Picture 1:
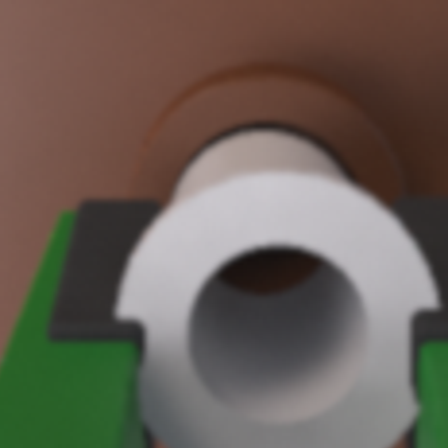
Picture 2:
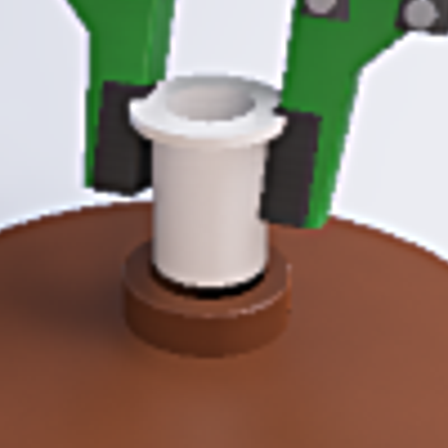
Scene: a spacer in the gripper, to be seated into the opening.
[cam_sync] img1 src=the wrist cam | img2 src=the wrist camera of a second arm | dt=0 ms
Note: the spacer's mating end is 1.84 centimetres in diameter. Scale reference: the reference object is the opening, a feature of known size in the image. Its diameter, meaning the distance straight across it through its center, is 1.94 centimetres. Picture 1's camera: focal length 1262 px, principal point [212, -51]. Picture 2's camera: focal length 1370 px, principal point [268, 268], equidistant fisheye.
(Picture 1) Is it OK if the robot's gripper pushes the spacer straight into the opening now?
Yes. It's lined up and straight, so push it straight in.
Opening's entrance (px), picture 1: [267, 217]
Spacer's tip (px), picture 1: [263, 225]
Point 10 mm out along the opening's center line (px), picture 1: [268, 248]
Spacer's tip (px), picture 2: [210, 257]
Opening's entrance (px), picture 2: [207, 268]
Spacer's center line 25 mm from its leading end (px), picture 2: [210, 119]
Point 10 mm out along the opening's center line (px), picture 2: [208, 215]
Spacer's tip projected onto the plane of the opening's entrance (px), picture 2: [210, 268]
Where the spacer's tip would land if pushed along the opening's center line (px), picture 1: [262, 219]
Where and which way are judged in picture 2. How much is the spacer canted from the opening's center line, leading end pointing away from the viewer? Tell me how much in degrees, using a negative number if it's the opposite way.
-0.9
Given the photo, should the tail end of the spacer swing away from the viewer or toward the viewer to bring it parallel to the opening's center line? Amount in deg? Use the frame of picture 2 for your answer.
Toward, 0.9°
